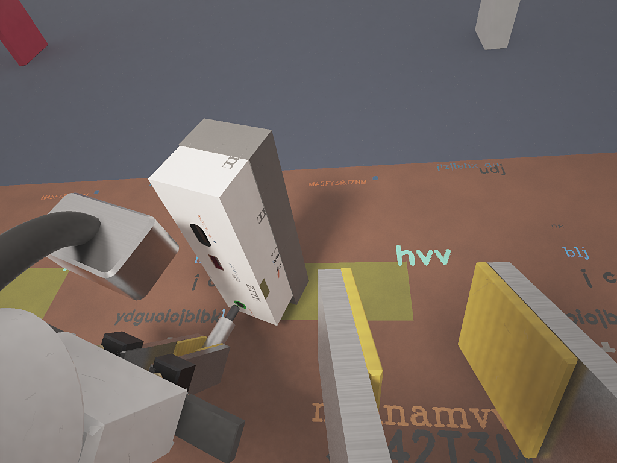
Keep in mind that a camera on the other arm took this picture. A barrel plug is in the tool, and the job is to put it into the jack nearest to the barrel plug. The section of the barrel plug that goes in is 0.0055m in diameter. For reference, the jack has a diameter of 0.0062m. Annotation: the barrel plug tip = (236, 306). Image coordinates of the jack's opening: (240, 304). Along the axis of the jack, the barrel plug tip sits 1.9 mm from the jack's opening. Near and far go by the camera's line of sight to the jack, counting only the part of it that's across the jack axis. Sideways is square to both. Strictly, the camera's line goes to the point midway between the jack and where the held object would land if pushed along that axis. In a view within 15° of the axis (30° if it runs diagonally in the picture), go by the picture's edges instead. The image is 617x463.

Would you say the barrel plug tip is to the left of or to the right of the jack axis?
left
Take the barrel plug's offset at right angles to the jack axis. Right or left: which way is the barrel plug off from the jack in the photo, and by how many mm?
Left, 1.4 mm
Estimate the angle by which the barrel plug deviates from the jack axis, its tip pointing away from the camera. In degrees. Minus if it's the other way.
0
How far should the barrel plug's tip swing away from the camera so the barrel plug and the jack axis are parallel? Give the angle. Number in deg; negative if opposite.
0
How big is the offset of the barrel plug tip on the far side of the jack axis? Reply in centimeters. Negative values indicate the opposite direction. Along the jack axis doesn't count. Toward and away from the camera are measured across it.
0.12
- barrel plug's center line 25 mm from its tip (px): (215, 341)
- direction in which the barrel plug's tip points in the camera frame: [0.40, -0.74, 0.54]
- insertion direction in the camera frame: [0.41, -0.74, 0.53]
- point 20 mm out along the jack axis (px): (223, 332)
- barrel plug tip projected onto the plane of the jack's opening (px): (238, 303)
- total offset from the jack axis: 0.18 cm
